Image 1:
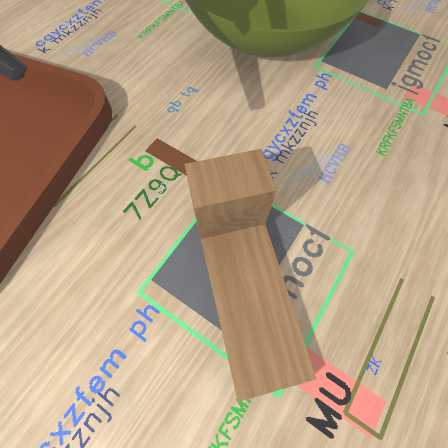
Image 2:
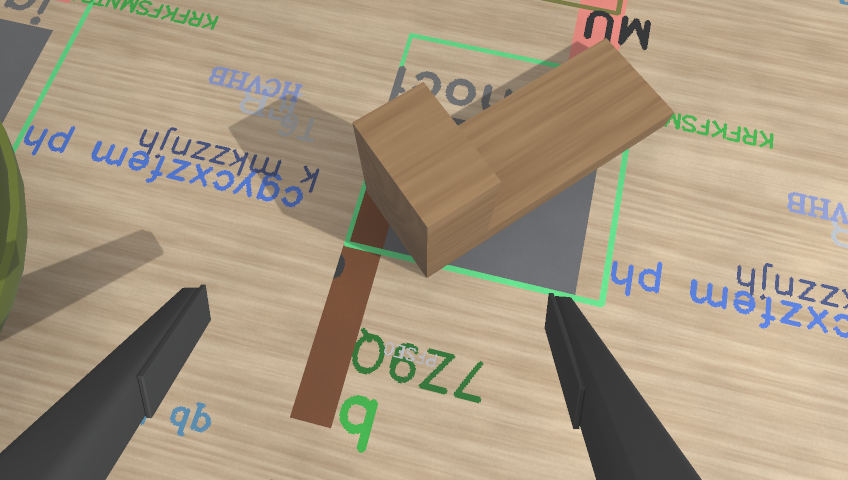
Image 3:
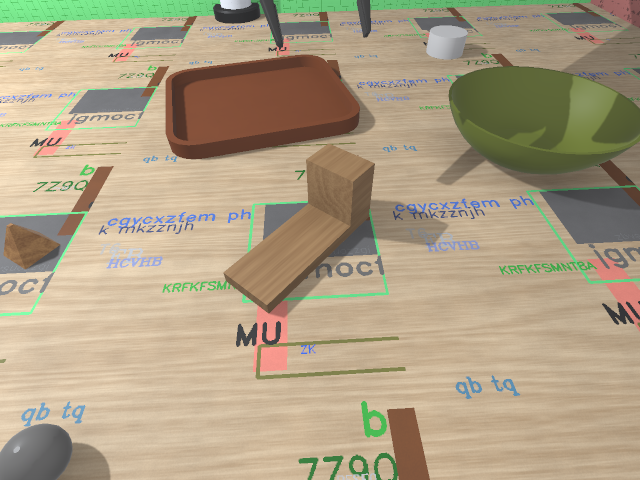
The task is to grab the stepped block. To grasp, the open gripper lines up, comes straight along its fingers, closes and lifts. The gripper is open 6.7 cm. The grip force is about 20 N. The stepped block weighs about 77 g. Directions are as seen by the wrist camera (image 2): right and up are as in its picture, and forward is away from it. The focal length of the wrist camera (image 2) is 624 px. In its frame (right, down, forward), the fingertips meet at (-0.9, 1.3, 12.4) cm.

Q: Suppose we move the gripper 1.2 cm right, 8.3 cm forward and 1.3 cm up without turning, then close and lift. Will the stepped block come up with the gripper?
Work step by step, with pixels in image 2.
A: Open fingertips: (331, 236) and (533, 241)
Their height above the table: 5.0 cm
Way in: clear.
The fingers overlap it by 0.1 cm from their tips.
They meet a corner or a slope.
That's too steep for friction to hold.
Answer: No

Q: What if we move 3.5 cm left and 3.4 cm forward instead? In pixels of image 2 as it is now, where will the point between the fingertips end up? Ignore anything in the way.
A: (249, 291)

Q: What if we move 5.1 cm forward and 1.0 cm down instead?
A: (390, 321)

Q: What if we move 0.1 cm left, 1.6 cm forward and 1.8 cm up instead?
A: (379, 220)

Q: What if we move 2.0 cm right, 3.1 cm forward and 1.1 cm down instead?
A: (467, 336)

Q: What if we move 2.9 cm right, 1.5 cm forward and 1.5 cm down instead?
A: (511, 366)

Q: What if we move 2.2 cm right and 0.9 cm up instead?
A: (490, 260)

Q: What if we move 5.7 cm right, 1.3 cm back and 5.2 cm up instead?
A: (695, 18)
